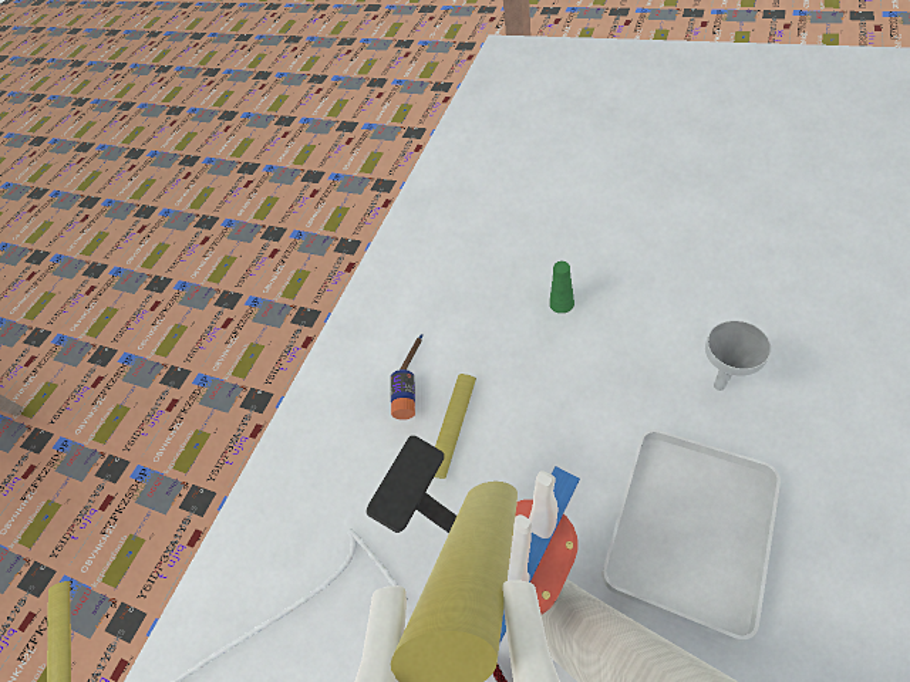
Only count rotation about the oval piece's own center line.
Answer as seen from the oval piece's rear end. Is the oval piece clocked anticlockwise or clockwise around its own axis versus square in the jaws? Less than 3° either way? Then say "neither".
anticlockwise

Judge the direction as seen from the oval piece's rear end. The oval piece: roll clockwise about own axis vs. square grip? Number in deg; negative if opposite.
-9
